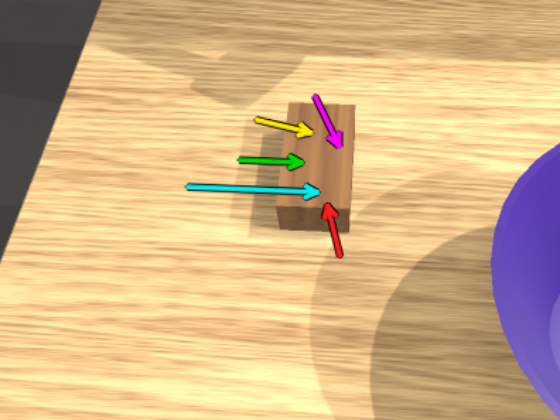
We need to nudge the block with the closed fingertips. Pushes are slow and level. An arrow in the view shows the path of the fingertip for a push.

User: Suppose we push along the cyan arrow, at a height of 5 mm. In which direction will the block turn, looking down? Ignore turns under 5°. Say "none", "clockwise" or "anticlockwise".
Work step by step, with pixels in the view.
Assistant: The push goes from (188, 186) to (316, 192).
In the view, it goes mostly right.
The center of mass is at (318, 166). Projected to the push's height, it's at (318, 173).
The push's line passes below the center of mass.
Pushing right, below the center of mass, turns it counterclockwise.
Answer: anticlockwise
